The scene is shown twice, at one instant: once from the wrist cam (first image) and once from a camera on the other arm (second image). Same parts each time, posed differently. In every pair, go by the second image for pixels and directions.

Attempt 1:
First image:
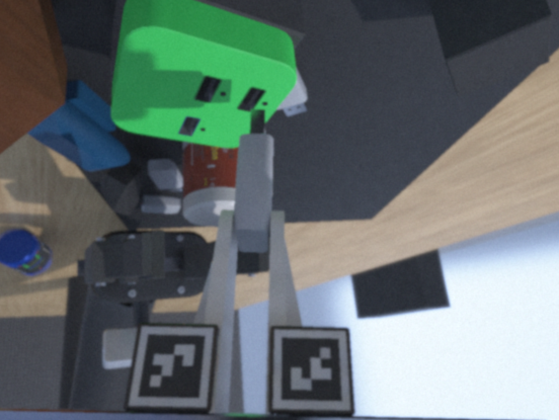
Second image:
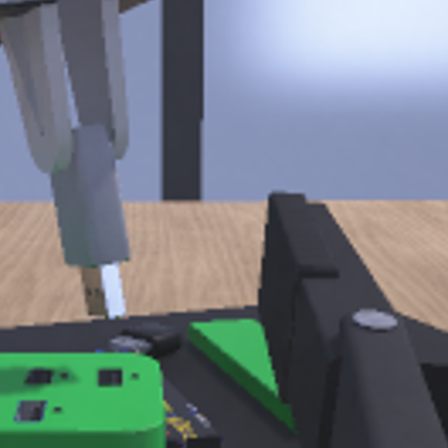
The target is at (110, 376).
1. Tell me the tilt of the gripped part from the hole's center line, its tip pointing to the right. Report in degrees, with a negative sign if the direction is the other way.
9

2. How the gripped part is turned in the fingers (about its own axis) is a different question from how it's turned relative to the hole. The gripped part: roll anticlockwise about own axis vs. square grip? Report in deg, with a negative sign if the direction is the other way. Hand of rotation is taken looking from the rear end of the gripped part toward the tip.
0

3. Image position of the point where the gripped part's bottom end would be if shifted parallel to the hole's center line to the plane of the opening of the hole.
(107, 368)

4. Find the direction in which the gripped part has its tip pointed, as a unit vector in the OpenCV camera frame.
[0.17, 0.98, 0.08]

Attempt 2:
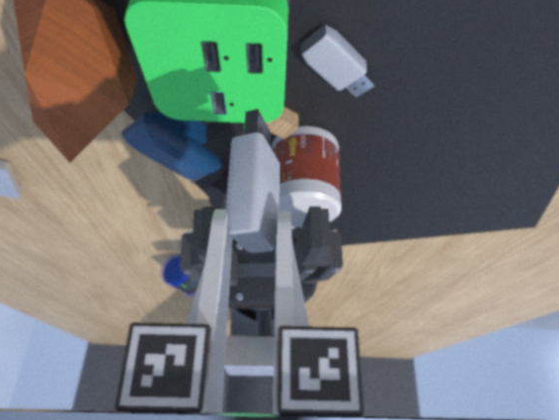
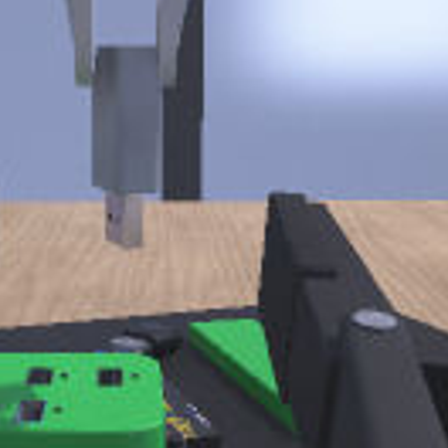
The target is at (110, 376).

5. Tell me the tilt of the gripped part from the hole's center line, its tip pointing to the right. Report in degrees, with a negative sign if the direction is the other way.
-1

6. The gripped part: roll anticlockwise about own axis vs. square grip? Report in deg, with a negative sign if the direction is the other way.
20

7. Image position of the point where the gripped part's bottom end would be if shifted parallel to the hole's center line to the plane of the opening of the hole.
(124, 375)

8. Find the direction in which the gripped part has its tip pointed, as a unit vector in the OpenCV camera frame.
[0.00, 0.98, 0.17]

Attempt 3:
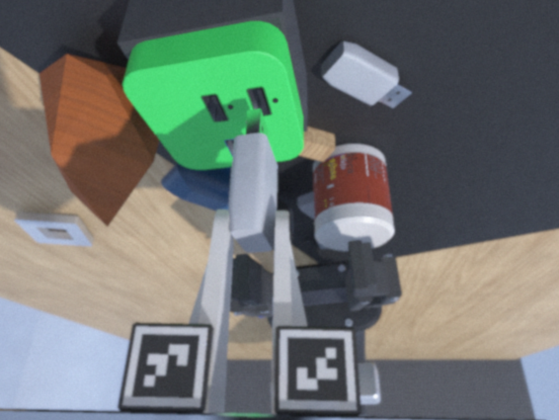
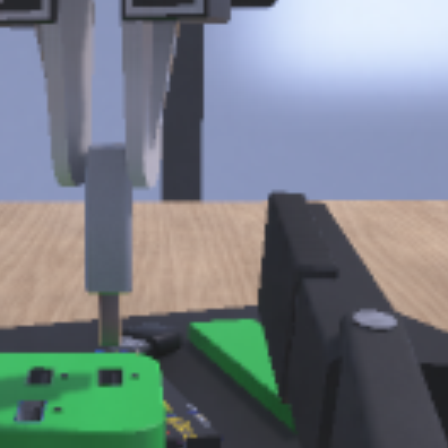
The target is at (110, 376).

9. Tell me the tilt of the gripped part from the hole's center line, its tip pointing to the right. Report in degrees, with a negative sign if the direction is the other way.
0

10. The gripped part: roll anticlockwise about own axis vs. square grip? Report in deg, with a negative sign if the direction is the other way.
13

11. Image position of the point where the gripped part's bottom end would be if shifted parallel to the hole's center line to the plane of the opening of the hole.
(110, 376)

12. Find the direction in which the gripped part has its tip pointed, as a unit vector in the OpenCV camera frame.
[0.02, 0.99, 0.17]
